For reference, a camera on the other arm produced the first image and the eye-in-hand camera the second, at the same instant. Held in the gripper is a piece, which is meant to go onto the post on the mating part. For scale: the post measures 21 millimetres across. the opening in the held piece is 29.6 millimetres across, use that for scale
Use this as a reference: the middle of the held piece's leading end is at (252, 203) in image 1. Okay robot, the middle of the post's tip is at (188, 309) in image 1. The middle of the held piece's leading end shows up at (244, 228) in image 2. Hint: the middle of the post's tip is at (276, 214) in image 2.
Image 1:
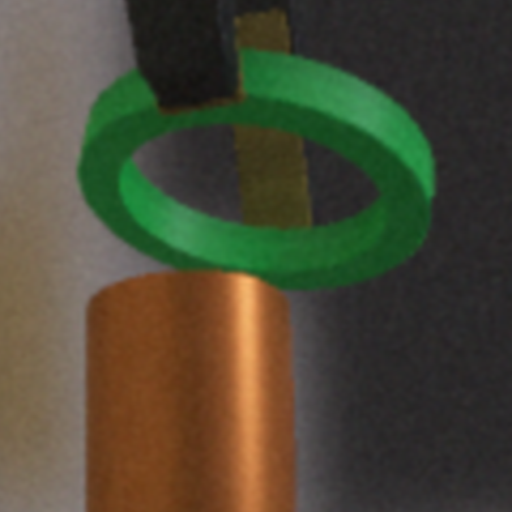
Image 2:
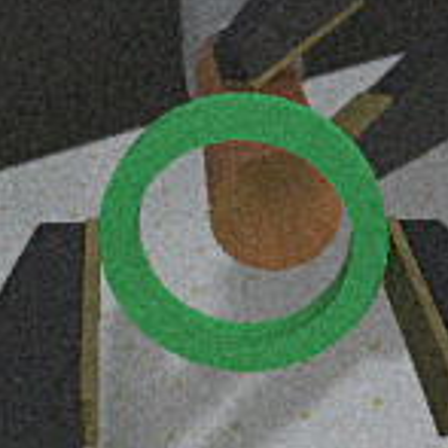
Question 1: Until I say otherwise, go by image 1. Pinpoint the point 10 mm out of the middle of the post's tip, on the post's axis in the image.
(185, 222)
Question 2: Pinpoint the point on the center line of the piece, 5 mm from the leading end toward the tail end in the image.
(257, 166)
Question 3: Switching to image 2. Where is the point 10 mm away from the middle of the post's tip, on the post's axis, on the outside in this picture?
(283, 248)
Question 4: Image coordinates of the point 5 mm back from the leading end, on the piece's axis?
(242, 243)
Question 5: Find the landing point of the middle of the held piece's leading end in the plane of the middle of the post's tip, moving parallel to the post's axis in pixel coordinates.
(236, 180)
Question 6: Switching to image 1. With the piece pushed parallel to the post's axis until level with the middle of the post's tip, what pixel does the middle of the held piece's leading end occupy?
(257, 325)
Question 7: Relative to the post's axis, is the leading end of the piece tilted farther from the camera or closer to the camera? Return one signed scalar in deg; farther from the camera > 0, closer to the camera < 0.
-6.7
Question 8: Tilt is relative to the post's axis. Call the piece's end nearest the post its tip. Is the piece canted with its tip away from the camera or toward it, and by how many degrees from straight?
Tip toward the camera, 6.7°
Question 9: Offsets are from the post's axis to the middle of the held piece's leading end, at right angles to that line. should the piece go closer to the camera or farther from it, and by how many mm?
closer to the camera, 5.1 mm
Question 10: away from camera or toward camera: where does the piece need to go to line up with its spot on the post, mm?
toward camera, 5.1 mm
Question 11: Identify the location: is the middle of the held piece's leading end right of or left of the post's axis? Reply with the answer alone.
Right
